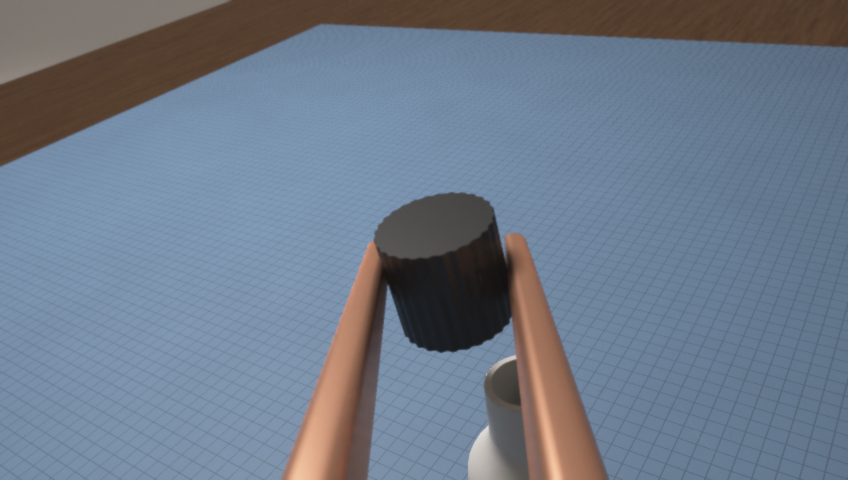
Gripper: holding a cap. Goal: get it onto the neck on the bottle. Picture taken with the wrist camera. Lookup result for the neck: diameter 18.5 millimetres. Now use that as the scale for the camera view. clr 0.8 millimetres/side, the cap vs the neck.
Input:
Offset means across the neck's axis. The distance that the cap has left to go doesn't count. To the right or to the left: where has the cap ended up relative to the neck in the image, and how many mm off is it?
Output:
To the left, 12.8 mm
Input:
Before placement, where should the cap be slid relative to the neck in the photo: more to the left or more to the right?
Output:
It should be slid more to the right.
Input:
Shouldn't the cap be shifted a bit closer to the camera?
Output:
Yes
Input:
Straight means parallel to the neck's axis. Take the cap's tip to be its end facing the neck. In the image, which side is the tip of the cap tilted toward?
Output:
Right
